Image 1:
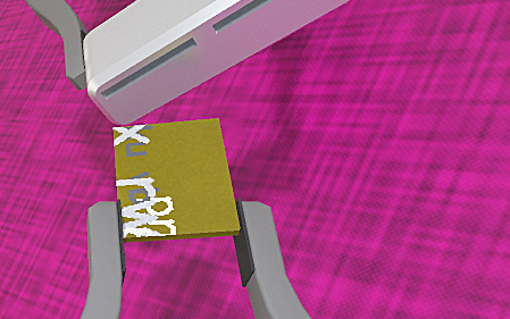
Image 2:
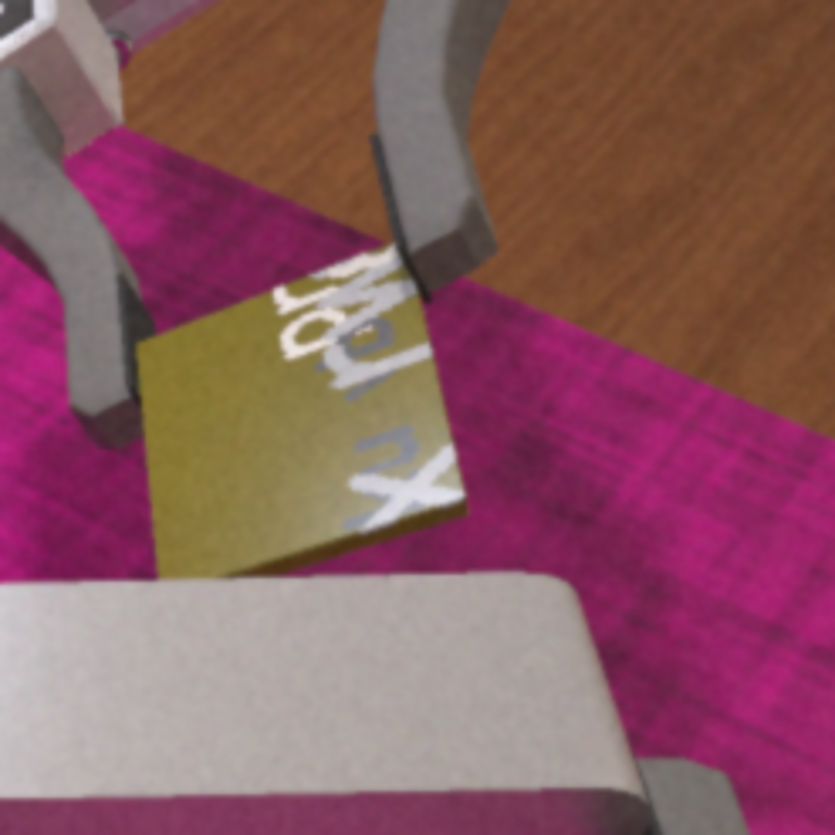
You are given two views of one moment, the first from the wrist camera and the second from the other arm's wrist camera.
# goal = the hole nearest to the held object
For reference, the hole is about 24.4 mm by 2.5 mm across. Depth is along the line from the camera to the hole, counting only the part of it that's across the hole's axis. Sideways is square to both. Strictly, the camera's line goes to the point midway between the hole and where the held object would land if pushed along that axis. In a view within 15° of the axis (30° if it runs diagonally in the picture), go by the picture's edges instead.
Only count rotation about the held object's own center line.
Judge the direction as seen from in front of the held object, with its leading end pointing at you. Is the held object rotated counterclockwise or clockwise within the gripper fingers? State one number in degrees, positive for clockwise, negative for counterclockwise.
8

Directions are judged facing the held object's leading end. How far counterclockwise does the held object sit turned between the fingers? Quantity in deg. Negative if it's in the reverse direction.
-8
